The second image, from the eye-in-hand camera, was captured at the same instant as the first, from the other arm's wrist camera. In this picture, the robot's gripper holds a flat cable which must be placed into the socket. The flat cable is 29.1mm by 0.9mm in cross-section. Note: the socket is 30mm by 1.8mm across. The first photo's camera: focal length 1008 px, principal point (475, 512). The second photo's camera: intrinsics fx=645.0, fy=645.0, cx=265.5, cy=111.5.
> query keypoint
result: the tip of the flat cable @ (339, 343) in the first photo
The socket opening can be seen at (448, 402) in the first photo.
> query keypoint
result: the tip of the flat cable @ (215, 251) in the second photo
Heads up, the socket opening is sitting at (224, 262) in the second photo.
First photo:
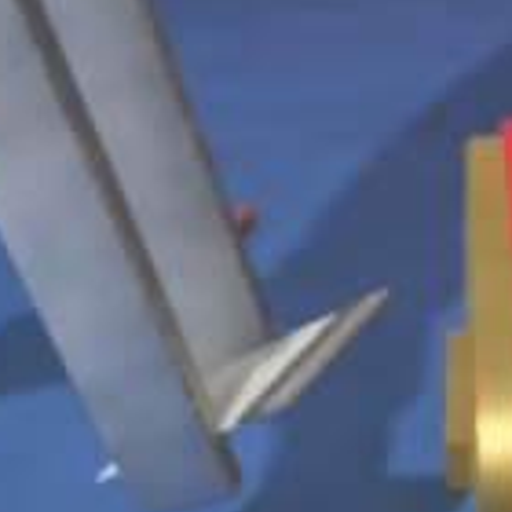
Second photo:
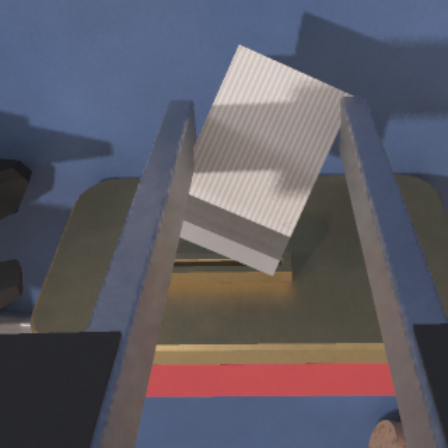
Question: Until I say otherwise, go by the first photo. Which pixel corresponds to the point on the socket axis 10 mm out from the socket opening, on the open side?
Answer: (377, 406)
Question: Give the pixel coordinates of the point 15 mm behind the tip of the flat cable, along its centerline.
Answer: (270, 373)
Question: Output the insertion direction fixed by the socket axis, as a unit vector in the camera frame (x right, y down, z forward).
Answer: [1.00, -0.05, -0.03]
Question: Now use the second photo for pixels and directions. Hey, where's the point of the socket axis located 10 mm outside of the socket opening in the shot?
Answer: (221, 234)
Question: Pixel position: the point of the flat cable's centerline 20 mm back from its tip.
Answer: (250, 173)
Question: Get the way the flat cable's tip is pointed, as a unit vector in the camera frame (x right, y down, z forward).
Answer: [-0.41, 0.91, 0.05]
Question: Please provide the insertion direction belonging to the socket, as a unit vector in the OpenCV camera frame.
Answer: [0.03, 0.83, 0.55]
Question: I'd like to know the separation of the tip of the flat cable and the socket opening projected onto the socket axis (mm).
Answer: 14.1 mm
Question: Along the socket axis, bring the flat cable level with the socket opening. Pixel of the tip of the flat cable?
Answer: (220, 293)
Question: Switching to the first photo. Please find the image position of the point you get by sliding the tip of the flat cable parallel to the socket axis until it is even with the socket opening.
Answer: (442, 337)
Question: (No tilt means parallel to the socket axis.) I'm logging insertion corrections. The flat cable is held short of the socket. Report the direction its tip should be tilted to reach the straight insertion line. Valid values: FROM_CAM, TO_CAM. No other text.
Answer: FROM_CAM
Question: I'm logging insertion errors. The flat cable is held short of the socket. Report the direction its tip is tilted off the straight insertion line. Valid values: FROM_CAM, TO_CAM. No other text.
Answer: TO_CAM
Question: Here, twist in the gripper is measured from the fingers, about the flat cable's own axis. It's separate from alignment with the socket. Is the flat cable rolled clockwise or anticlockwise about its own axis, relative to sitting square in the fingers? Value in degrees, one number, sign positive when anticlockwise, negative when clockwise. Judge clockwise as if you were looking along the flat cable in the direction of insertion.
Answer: 5
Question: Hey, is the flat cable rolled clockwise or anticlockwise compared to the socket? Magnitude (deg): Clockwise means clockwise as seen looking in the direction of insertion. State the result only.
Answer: Clockwise, 1 degree
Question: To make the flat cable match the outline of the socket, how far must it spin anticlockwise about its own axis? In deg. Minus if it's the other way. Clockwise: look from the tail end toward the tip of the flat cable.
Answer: 1
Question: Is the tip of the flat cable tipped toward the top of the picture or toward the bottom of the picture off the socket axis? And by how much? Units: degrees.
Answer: Up, 13 degrees
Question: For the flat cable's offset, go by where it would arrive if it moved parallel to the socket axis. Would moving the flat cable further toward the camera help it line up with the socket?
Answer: No
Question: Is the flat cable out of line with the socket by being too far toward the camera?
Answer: Yes
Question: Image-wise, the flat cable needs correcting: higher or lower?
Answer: Lower
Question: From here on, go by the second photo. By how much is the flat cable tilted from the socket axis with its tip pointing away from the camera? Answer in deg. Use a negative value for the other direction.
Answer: -28
